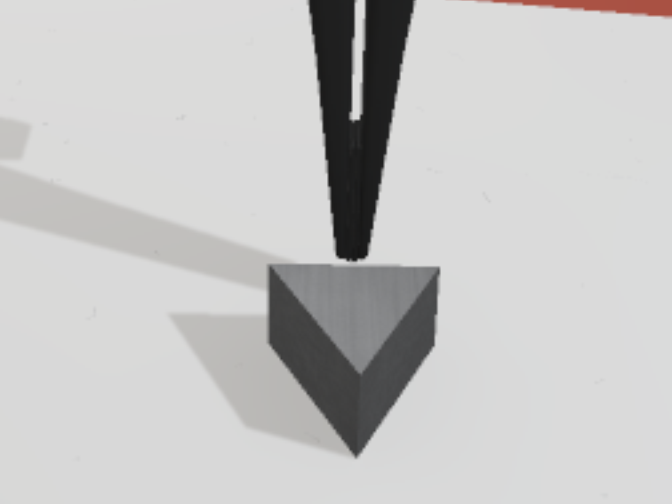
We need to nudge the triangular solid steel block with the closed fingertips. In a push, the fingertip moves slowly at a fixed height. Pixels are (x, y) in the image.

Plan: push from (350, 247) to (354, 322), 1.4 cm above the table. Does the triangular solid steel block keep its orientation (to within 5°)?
Yes
